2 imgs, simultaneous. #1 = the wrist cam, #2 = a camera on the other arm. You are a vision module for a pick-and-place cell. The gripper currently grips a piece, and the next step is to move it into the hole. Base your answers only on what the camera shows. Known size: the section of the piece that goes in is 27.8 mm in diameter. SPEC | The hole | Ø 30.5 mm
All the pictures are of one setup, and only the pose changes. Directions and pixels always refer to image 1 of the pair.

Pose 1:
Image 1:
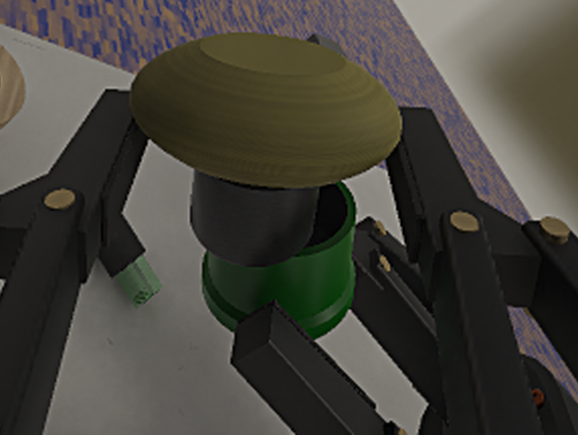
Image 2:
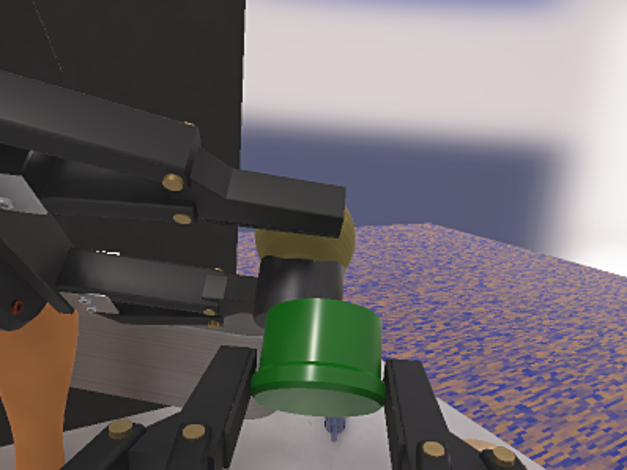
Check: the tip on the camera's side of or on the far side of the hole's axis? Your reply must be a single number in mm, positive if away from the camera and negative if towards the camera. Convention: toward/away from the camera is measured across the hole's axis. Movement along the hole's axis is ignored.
-8.3

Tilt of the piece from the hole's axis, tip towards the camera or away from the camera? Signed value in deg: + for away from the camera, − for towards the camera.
0

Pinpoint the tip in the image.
(251, 221)

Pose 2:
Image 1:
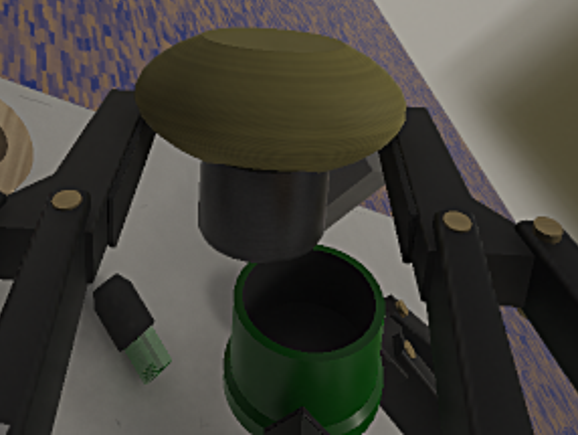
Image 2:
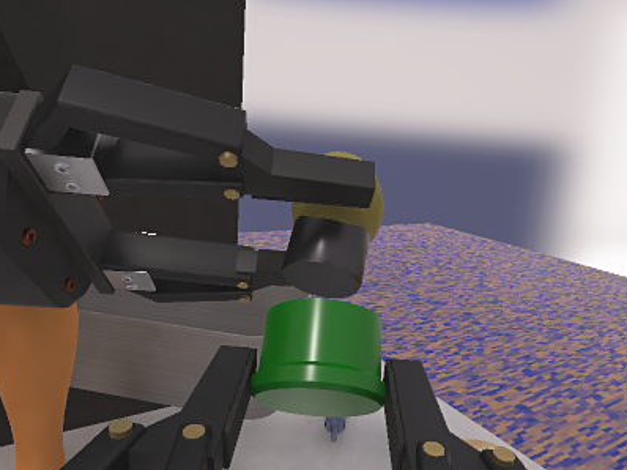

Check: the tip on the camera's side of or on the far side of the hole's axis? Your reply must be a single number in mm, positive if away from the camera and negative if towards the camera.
-2.3

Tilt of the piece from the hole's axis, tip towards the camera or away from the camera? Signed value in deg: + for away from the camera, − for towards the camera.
-7

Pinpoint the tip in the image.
(261, 226)
